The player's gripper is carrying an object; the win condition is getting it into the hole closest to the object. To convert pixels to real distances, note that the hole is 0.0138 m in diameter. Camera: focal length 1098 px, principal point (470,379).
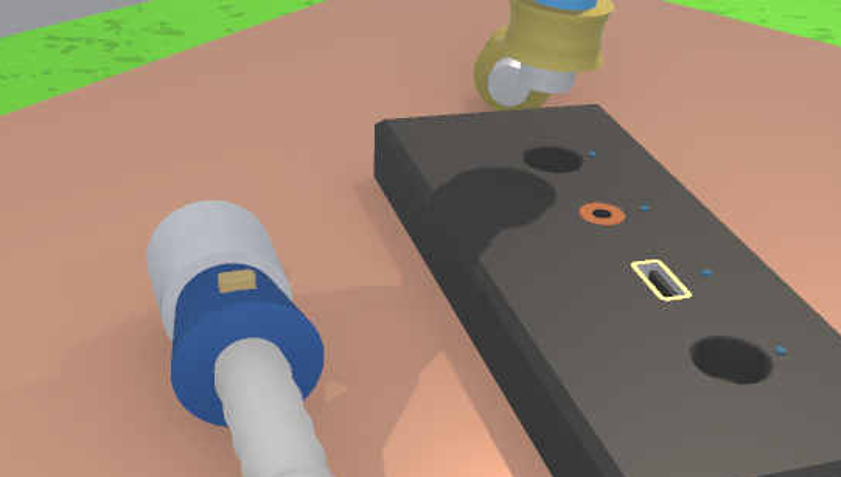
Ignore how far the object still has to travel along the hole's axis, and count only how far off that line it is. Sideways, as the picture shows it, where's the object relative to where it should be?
Too far left
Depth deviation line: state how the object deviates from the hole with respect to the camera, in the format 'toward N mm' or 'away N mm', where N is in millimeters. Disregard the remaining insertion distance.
toward 6.4 mm
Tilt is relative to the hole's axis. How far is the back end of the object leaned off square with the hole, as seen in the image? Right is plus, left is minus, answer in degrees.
3°
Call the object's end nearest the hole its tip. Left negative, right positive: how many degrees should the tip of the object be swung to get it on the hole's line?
3°
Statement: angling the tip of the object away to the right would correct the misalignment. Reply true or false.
true
